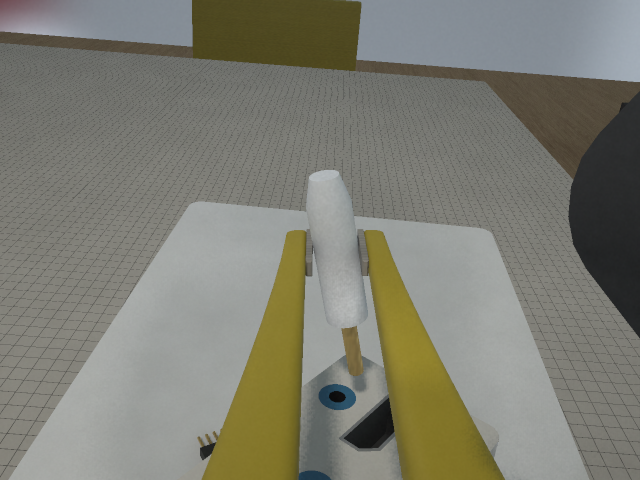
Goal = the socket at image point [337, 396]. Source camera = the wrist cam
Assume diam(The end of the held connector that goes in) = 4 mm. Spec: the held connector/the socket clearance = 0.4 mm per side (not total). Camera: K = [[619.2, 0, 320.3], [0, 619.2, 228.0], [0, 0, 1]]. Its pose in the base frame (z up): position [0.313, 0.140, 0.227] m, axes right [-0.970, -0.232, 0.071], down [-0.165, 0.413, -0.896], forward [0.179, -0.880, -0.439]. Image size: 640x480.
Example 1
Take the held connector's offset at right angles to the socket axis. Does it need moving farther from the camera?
Yes.
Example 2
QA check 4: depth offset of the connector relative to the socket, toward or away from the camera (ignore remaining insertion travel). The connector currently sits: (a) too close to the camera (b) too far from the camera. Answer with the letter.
a
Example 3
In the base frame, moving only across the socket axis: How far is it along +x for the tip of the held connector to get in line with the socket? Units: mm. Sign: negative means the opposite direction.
5
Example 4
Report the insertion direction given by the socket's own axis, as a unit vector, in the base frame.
[0.00, 0.00, -1.00]
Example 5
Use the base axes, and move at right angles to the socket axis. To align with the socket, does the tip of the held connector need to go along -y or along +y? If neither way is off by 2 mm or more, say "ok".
-y
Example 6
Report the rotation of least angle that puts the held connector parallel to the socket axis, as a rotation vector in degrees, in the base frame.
[2, -13, 0]
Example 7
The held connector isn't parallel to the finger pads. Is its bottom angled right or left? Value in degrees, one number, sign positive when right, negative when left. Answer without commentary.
9.0
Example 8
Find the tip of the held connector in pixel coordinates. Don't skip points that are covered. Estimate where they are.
(356, 372)
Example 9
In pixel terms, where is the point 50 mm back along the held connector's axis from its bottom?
(328, 199)
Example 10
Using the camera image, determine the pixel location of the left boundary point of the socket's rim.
(328, 395)
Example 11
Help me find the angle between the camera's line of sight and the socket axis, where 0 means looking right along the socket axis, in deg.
48.9°
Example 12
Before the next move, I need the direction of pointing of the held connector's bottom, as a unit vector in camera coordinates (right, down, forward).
[0.16, 0.89, 0.42]
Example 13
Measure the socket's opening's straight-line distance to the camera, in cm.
17.8 cm
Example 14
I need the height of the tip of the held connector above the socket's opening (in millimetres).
12 mm
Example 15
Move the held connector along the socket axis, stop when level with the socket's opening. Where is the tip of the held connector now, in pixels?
(352, 407)
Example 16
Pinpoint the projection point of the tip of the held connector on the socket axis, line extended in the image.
(340, 362)
